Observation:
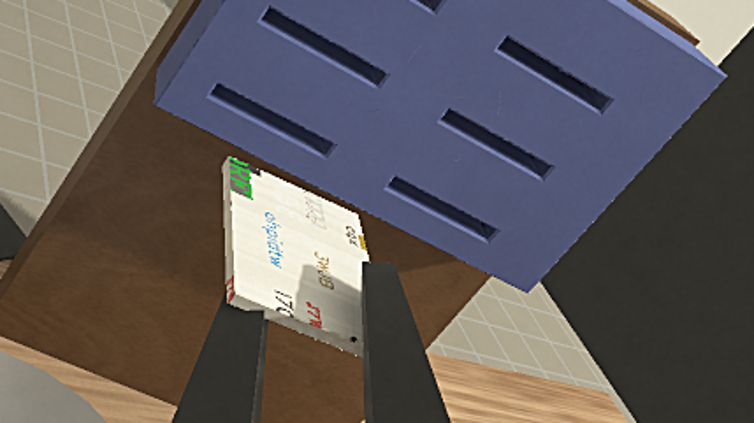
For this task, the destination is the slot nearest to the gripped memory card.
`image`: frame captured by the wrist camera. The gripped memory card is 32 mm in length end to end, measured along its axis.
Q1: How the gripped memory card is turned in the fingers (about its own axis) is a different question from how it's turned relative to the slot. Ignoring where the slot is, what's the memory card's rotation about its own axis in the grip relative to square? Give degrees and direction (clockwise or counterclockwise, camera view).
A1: 31° clockwise

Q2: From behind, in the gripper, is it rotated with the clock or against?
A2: with

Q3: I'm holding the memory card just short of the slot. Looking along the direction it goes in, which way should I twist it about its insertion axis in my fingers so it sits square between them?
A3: Counterclockwise

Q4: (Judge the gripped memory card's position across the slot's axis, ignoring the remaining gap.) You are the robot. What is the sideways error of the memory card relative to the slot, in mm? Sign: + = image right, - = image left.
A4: +1.5 mm

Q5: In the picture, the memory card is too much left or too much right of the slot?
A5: Too much right

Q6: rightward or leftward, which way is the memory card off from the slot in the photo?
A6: rightward

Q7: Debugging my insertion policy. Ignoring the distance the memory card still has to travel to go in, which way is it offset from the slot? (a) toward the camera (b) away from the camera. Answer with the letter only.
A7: b

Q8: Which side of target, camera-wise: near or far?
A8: Far.

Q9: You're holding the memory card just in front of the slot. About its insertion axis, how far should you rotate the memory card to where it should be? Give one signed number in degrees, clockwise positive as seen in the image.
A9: +2°

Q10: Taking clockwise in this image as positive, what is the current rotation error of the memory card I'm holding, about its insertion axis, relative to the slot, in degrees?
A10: -2°

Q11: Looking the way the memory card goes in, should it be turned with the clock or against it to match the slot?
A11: With it
